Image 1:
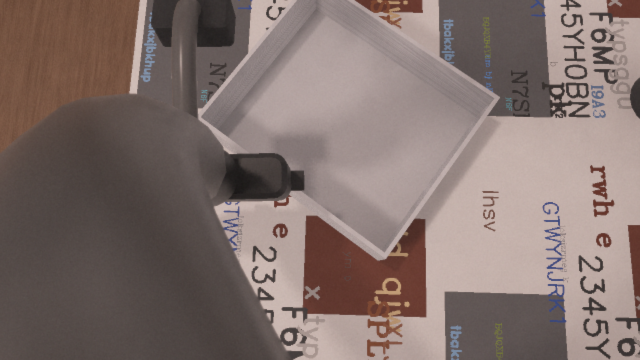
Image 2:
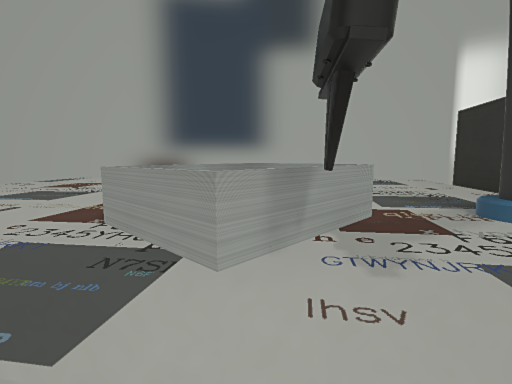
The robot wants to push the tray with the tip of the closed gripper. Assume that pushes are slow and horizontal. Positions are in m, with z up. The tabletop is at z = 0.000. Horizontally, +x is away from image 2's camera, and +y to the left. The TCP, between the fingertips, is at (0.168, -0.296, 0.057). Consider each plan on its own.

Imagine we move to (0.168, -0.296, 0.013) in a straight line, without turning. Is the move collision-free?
Yes

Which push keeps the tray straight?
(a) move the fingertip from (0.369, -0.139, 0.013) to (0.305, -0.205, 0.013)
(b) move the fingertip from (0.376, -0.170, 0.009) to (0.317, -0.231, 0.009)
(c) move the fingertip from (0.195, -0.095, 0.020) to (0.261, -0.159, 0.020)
(a)

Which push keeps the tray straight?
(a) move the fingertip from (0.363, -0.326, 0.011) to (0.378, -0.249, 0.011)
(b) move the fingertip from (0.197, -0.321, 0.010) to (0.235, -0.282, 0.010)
(b)

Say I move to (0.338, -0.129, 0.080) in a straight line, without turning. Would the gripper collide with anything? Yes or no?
No

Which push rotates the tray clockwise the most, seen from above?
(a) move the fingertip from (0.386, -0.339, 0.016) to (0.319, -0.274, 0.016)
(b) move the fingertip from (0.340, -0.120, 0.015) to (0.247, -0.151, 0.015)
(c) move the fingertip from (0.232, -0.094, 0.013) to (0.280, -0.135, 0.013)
(c)

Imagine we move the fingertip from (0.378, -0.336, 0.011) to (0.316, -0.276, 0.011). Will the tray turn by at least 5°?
No

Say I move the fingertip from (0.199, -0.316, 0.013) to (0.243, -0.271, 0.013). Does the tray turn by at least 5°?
No.
